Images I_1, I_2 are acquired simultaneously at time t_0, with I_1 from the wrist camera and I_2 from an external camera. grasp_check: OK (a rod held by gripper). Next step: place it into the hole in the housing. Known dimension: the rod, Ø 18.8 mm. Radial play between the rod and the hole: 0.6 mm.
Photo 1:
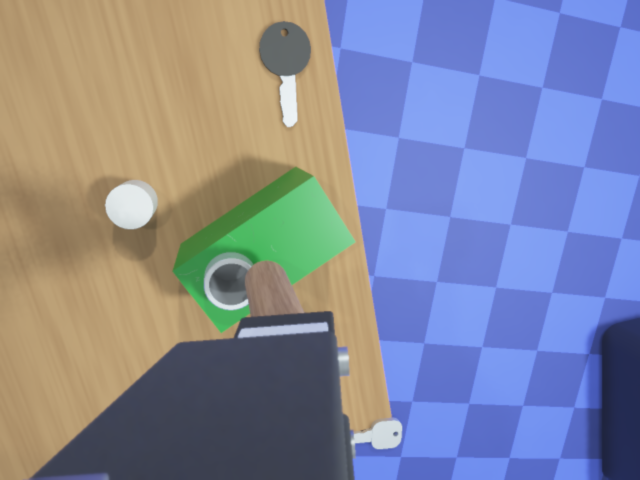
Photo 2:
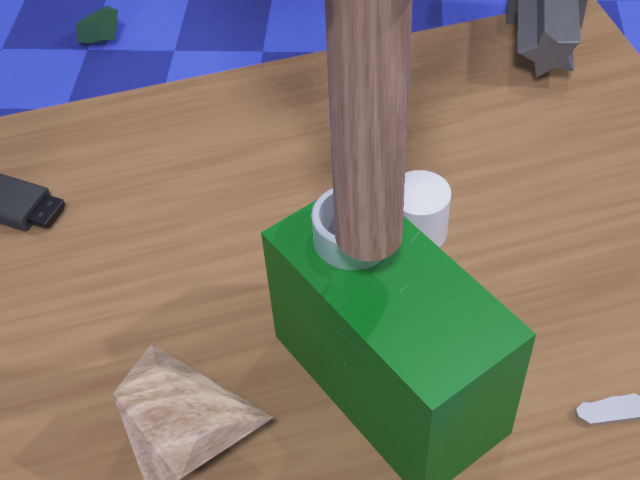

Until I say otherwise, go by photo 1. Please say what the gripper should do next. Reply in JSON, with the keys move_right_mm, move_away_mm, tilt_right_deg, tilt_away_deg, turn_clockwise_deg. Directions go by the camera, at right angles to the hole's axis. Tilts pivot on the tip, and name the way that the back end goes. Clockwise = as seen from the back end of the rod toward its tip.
{"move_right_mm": -15.4, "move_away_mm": 0.7, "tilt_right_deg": 0, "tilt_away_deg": 0, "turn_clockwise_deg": 0}
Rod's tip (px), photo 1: (266, 281)
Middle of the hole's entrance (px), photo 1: (231, 284)
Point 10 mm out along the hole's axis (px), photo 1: (232, 291)
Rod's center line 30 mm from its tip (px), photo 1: (273, 303)
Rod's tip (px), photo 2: (368, 234)
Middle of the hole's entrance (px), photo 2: (352, 213)
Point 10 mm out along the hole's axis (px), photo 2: (352, 190)
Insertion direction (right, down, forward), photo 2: [0.04, 0.65, 0.76]
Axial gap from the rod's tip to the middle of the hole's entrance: 7 mm
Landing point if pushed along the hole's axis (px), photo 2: (368, 251)
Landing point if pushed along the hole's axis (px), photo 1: (264, 276)
